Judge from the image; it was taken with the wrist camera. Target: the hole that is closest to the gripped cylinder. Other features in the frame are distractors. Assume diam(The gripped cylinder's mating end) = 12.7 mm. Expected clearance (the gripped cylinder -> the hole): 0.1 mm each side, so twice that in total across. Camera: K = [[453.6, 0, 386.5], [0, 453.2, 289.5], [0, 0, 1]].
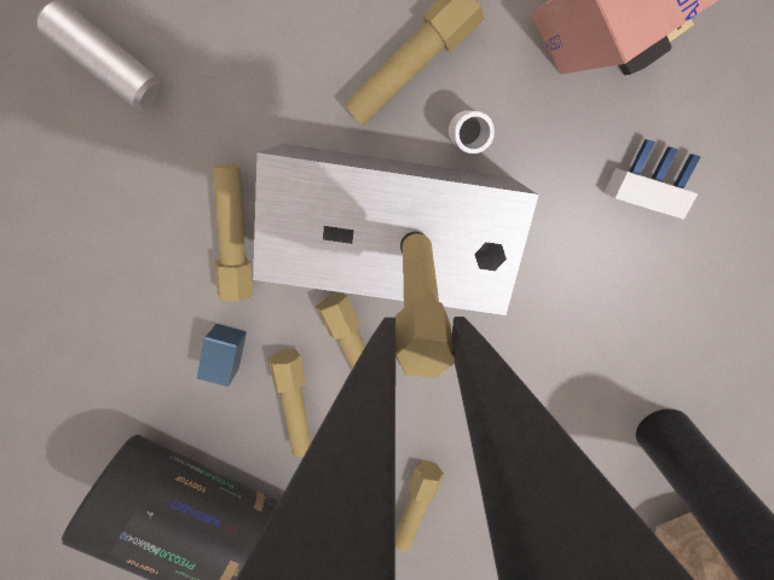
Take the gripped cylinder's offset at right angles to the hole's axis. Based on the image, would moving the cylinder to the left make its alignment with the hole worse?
No
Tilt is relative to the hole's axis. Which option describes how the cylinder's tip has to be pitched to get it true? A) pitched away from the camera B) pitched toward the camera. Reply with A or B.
A
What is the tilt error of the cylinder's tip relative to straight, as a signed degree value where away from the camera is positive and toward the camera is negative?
-13°
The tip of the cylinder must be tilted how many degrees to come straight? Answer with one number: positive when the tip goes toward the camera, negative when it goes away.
-13°
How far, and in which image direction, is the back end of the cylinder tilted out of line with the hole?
2° to the left
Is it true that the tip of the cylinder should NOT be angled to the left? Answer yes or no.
no
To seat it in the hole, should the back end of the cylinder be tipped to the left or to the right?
right
